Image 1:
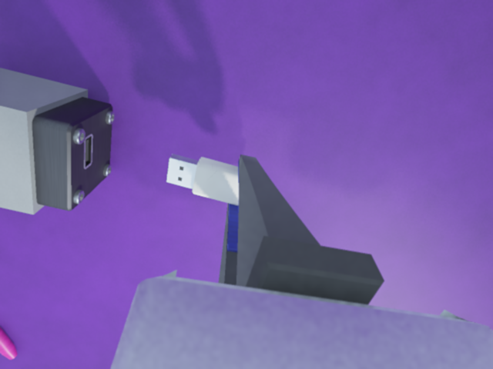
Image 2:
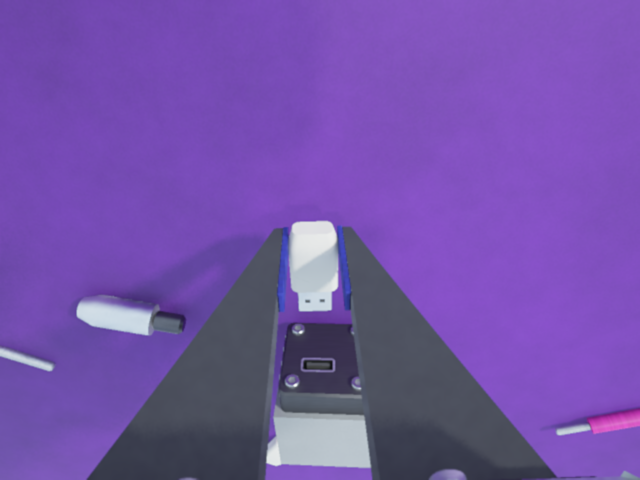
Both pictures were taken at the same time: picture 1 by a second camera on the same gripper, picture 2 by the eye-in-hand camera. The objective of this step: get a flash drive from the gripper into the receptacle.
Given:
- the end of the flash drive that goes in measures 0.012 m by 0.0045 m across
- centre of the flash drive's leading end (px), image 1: [169, 167]
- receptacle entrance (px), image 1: [88, 151]
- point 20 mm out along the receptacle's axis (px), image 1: [136, 163]
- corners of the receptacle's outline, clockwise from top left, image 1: [85, 139], [91, 135], [91, 163], [84, 167]
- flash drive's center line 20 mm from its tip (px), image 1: [214, 180]
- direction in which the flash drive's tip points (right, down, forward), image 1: [-0.97, -0.26, -0.01]
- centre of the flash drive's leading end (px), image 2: [315, 306]
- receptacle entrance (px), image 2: [317, 364]
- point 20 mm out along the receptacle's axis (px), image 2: [317, 333]
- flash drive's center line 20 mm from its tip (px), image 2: [313, 268]
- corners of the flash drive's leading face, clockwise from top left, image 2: [299, 302], [330, 301], [331, 310], [299, 311]
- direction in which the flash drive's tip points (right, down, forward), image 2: [0.02, 0.76, 0.65]
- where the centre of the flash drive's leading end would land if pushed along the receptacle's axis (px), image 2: [317, 361]
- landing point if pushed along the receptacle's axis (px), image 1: [90, 149]
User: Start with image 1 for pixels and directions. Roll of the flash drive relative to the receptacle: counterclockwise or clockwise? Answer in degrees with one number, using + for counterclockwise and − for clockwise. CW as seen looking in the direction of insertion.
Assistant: 4
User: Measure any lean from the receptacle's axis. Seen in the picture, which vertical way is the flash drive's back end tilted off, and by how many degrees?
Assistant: Down, 2°
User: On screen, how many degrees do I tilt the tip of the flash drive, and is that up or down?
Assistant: 2°, down
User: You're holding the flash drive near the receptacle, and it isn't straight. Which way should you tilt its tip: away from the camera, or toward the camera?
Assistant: toward
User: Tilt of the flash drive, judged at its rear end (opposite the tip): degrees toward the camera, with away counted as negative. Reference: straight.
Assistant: 3°
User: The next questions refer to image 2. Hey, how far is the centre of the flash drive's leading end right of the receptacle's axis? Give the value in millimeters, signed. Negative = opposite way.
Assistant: -0.3
